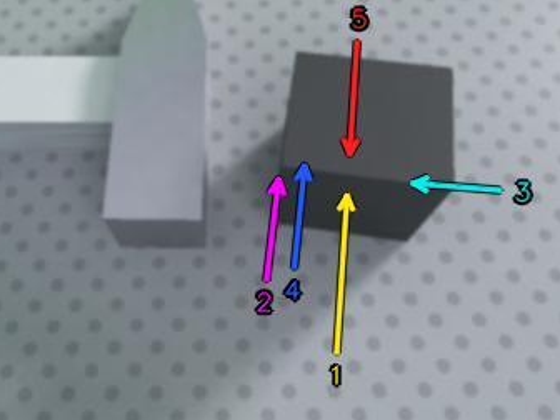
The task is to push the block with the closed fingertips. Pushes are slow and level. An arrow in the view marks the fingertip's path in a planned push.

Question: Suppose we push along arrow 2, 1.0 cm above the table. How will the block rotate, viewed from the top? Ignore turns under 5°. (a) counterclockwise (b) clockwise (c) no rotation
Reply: b
